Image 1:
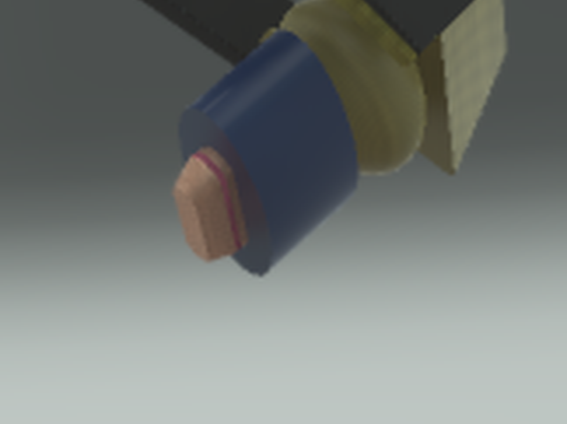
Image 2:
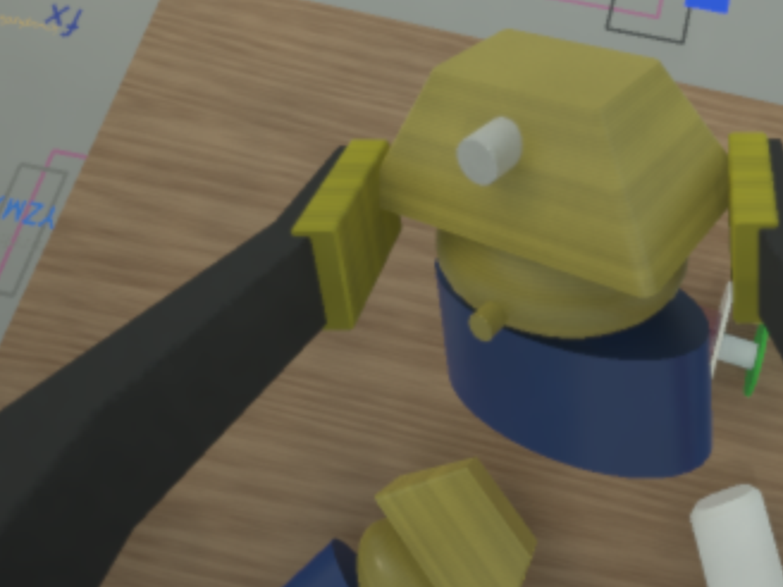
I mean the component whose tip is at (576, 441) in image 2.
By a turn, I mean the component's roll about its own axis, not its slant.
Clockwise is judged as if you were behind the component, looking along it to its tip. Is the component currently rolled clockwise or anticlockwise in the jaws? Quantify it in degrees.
Clockwise, 28°
